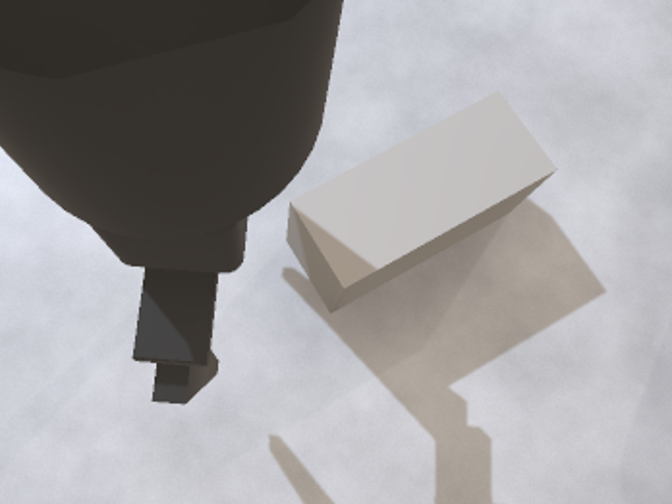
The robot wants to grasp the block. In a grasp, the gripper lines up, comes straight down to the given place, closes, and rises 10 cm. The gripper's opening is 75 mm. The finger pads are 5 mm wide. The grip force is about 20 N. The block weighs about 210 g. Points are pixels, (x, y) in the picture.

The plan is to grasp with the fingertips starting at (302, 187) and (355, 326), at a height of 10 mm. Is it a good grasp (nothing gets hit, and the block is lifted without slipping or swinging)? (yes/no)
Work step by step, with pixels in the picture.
Way in: clear.
The fingers overlap it by 39 mm from their tips.
Width at the pads: 44 mm
Once gripped, the pads press on it about 10° from head-on.
Weight: about 210 g
Center of mass: (410, 208), 42 mm horizontally from the middle of where it's gripped
The pads can hold that.
Answer: yes
